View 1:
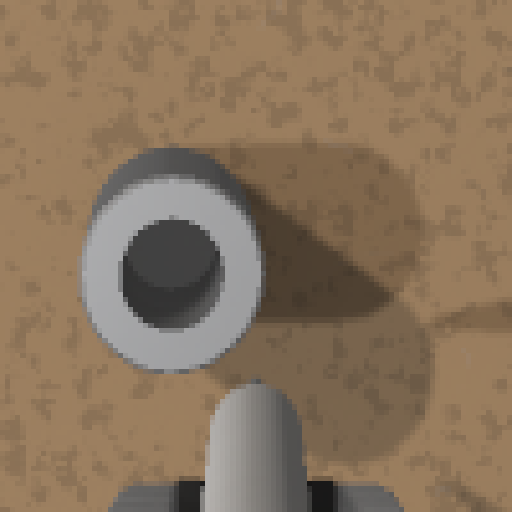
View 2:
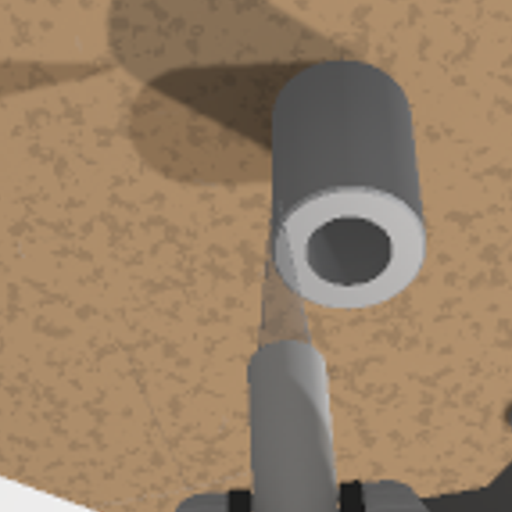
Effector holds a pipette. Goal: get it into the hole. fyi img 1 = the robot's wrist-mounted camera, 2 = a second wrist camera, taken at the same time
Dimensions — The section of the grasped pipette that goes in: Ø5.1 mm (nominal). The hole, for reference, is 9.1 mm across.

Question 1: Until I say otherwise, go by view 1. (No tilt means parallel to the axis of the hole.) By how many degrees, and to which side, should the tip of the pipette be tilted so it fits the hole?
2° to the left
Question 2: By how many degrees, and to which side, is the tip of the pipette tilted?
2° to the right
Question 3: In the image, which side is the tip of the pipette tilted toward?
Right
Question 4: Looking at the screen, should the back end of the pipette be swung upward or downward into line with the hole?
downward
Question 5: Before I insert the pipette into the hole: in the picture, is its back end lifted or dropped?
Lifted
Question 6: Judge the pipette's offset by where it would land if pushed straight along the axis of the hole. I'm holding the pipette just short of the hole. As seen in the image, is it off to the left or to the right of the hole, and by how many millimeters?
To the right, 7.2 mm
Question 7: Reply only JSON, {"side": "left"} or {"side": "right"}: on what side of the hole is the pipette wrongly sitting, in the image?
{"side": "right"}
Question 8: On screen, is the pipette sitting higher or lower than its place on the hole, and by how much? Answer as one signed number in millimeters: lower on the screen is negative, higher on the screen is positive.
-8.3 mm
